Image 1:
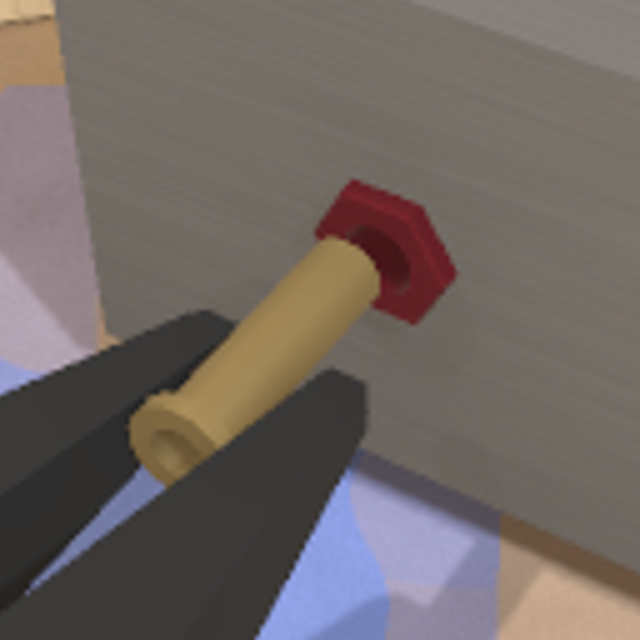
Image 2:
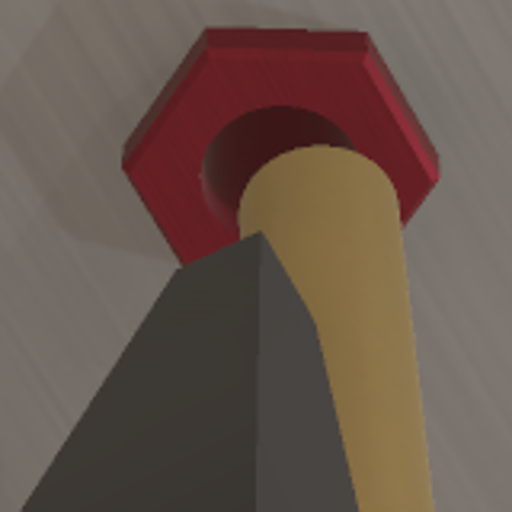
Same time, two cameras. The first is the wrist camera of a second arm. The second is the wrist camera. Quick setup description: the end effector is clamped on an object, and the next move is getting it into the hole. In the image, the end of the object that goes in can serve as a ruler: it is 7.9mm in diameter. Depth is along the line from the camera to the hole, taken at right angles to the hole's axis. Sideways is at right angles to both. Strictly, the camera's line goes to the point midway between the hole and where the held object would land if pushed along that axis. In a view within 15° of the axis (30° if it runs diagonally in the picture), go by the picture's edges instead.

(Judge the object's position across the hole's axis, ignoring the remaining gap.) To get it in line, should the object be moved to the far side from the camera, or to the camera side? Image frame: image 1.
To the far side from the camera, 1.7 mm.
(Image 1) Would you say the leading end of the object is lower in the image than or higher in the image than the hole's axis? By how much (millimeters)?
Higher, 1.4 mm
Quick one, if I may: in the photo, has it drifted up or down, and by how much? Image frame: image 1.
Up, 1.4 mm
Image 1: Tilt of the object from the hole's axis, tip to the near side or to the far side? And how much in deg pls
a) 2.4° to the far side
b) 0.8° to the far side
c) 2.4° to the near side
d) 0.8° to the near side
a
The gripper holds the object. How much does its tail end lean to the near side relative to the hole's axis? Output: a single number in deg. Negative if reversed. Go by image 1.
2.4
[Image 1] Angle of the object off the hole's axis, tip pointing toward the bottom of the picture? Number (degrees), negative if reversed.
-3.2
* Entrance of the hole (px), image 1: (377, 260)
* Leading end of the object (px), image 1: (345, 271)
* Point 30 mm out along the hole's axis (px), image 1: (188, 441)
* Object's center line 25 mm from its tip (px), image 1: (200, 430)
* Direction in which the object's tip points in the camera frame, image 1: [0.46, -0.54, 0.71]
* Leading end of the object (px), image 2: (318, 213)
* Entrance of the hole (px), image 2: (281, 177)
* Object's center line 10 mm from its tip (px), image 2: (328, 346)
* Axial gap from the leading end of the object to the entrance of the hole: 5.1 mm
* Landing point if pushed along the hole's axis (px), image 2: (317, 158)
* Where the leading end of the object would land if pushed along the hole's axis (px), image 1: (375, 243)
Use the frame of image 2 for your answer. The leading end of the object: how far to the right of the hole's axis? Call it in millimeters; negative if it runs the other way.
1.9
